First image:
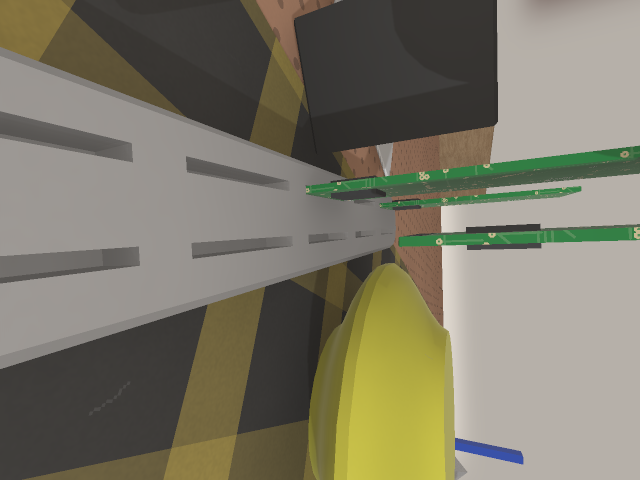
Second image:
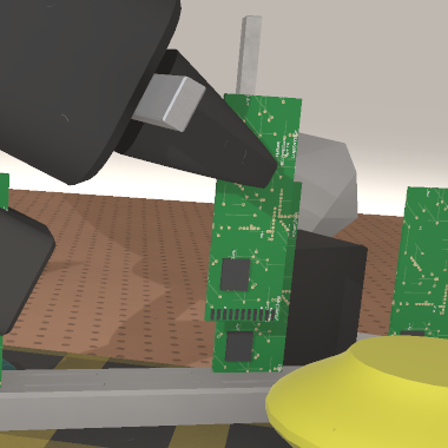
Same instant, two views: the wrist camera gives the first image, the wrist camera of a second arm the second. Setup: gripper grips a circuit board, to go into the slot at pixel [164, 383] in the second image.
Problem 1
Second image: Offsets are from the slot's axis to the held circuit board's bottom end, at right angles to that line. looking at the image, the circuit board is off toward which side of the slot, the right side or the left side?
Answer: the right side

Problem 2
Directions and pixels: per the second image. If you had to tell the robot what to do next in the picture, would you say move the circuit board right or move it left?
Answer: I'd say move it left.

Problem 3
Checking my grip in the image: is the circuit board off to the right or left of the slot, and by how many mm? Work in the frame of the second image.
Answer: Right, 22.1 mm

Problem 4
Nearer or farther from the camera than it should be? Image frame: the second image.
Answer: farther

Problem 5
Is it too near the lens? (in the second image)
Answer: No

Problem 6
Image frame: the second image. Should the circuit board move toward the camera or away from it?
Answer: toward
